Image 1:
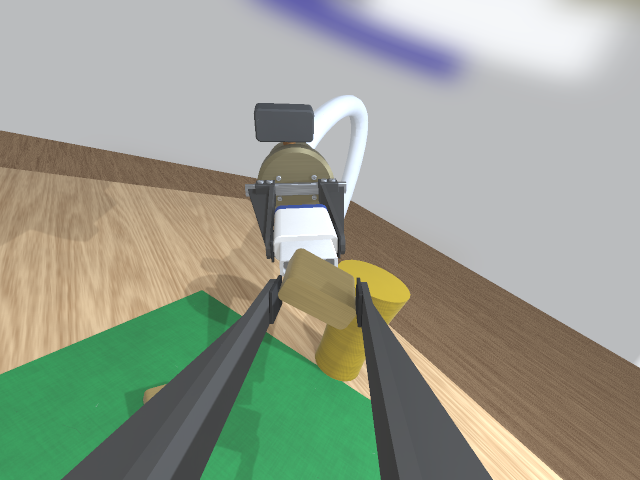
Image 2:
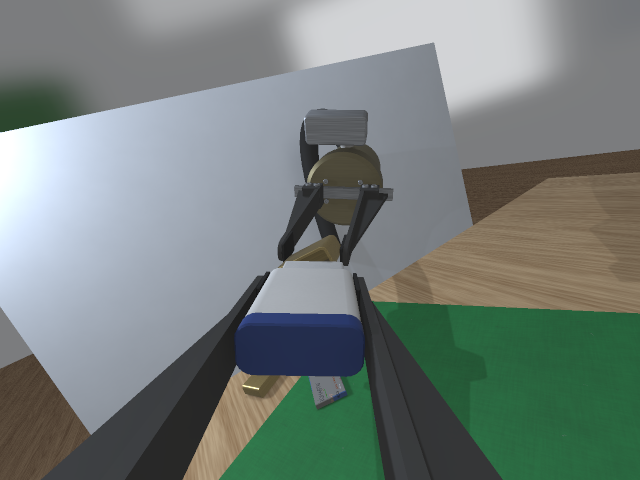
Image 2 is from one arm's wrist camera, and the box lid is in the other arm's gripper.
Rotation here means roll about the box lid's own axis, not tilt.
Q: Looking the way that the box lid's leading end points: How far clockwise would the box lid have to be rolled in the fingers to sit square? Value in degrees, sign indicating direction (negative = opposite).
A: -31

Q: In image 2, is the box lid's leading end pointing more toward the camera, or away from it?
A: toward

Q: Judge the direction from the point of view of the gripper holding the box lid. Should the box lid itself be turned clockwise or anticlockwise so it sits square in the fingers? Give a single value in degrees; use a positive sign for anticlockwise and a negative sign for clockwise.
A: 31

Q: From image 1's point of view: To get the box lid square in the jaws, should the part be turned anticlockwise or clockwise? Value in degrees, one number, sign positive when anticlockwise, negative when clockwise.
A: 31

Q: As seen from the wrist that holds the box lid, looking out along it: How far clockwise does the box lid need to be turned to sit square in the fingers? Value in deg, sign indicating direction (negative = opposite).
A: -31
